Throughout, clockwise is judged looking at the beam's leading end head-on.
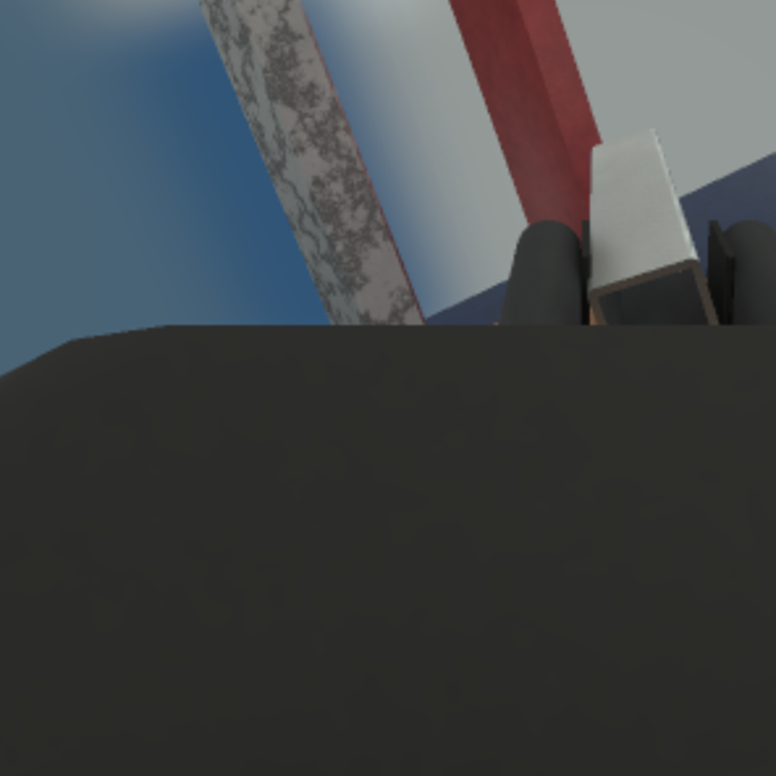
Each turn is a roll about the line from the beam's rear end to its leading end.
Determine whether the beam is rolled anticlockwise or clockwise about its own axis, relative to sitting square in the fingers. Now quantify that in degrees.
Clockwise, 19°
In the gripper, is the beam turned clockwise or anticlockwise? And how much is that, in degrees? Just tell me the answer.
Clockwise, 19°
